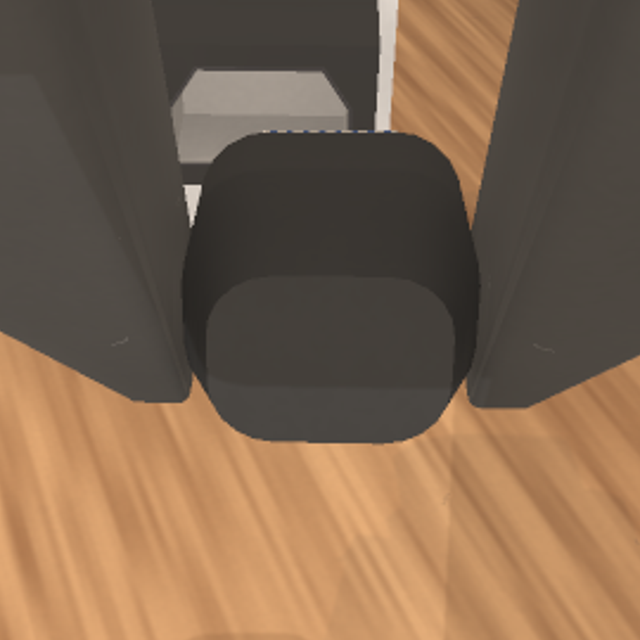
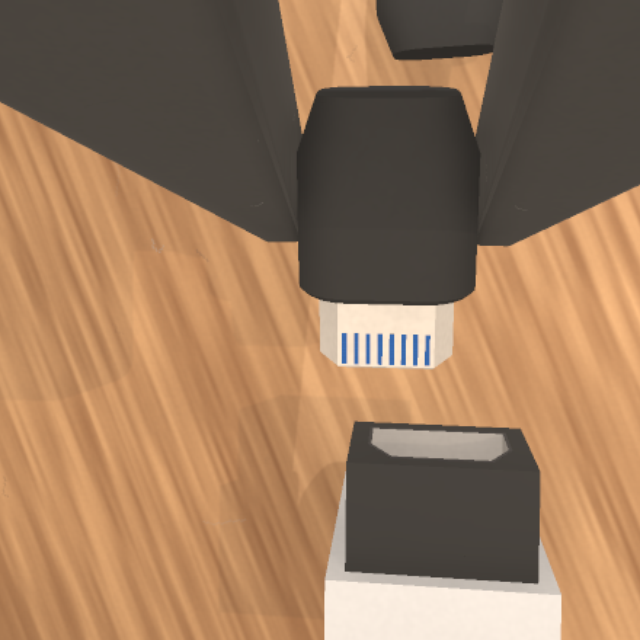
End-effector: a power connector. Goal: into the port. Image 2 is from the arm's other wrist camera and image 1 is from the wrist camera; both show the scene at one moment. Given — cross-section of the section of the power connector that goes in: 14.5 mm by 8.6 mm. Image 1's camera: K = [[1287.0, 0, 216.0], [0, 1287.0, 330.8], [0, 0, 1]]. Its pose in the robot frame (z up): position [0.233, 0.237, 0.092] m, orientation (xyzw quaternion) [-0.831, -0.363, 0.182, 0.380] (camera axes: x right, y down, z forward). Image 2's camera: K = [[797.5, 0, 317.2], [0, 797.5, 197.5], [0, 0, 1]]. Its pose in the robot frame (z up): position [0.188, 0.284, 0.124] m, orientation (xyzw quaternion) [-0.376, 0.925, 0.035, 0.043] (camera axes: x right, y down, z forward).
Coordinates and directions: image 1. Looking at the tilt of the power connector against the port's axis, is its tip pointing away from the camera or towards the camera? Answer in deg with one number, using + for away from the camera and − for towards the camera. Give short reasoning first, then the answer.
Tip at x=329, y=181
20 mm back along its center line: x=329, y=295
If it were straight, that would be at x=327, y=346
The difference has a component of 47.5 px towards the camera
At about 11.62 px/mm, that's 47.5 / 11.62 = 4.1 mm
Its back end leans asin(4.1 / 20) = 12° that way, so its tip points away from the camera
Answer: +12

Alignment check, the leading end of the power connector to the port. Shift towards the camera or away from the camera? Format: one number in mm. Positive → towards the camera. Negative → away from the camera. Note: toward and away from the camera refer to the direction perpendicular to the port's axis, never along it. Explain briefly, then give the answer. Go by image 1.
Image 1: tip at x=329, y=181, port at x=259, y=118
Image 2: tip at x=385, y=351, port at x=439, y=444
Let g be the gap along the axis, d the offset away from image 1's camera, and s the offset to the right in image 1
s ≈ 6.0 mm
In image 1 it looks 4.4 mm out along the axis: 0.51 g + 0.86 d - 0.05 s = 4.4
In image 2 it looks 9.5 mm out along the axis: 0.95 g + 0.32 d = 9.5
Solving: g = 10.2 mm, d = -0.6 mm
Answer: -0.6

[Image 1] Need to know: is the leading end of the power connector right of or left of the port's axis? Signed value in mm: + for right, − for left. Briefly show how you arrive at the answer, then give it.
Tip at x=329, y=181, port at x=259, y=118
Gap along the axis ≈ 10.3 mm
Pushed straight in, it lands at x=330, y=113
Its miss has a component of 70.9 px right
Scale that way ≈ 11.72 px/mm
Offset = 70.9 / 11.72 = 6.0 mm
Answer: +6.0

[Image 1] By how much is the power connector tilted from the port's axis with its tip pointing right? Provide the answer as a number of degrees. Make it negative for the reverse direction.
0

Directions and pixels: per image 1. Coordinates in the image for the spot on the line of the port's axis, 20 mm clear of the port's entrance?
x=246, y=258

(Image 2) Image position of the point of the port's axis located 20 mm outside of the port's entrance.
x=441, y=265

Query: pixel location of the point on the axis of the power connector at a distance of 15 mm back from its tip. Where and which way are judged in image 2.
x=387, y=221

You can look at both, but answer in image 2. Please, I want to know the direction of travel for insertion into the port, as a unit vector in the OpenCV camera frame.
[-0.01, 1.00, 0.03]

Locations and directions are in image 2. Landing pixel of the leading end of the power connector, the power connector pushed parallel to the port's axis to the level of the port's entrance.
x=384, y=443
